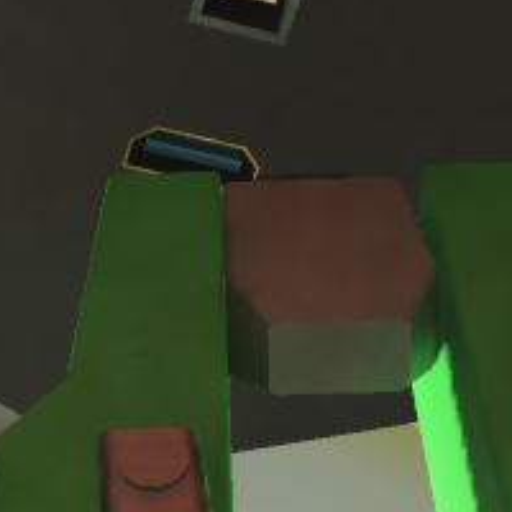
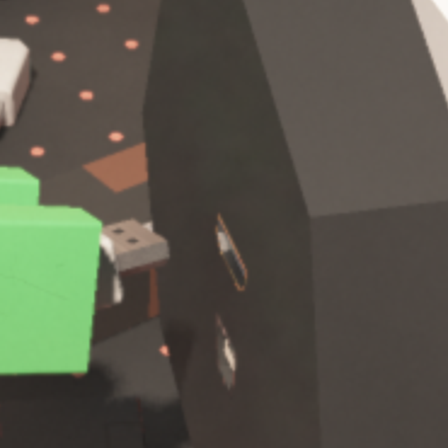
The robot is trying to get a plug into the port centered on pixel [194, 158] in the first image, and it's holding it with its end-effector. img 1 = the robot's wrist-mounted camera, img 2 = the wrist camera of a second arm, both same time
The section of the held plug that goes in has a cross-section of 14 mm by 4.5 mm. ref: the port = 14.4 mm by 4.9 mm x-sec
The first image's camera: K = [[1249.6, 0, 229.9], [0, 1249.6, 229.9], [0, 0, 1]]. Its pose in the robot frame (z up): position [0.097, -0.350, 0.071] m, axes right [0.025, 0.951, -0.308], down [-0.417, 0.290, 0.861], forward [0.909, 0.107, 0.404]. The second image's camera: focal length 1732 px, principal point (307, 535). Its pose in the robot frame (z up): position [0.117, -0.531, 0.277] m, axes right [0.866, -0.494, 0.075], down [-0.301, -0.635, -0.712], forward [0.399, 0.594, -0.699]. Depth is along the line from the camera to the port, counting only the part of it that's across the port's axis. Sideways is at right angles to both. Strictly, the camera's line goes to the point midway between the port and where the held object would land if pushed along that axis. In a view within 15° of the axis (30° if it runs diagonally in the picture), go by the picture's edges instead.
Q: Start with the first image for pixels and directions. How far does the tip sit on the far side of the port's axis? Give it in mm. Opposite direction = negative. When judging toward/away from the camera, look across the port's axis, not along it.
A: 3.9
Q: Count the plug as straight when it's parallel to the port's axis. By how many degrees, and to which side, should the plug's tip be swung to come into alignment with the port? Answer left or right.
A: 6 degrees, left
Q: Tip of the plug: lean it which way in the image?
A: Left
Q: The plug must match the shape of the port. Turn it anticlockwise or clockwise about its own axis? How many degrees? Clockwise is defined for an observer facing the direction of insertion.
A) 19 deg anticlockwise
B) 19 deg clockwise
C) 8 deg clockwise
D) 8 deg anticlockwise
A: B
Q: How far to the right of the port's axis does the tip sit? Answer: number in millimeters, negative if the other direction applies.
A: 9.4
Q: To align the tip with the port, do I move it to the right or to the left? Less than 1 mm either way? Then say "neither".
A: left
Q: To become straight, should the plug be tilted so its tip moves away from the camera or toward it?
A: It should be tilted so its tip moves toward the camera.
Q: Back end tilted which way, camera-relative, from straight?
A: Toward the camera.
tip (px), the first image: (303, 193)
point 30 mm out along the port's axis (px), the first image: (241, 298)
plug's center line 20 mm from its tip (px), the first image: (320, 273)
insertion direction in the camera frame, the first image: [-0.17, -0.47, 0.87]
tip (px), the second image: (153, 242)
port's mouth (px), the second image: (231, 256)
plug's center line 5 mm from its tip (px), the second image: (123, 251)
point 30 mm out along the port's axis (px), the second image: (36, 281)
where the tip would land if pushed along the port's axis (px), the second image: (212, 235)
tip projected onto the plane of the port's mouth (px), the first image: (284, 155)
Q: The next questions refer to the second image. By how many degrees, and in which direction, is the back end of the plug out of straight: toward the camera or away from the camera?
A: 6°, toward the camera
